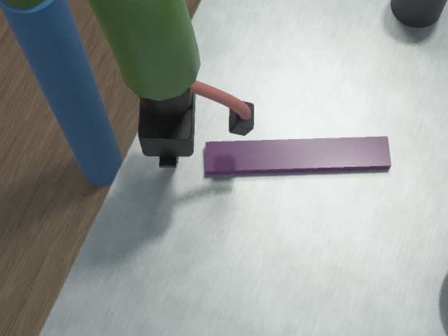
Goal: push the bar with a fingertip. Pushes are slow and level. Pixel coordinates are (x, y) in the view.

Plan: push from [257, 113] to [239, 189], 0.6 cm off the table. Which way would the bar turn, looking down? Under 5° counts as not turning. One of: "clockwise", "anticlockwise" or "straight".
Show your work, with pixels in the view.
In the view, it goes mostly down.
The center of mass is at [297, 155].
The push's line passes left of the center of mass.
Pushing down, left of the center of mass, turns it counterclockwise.
Answer: anticlockwise
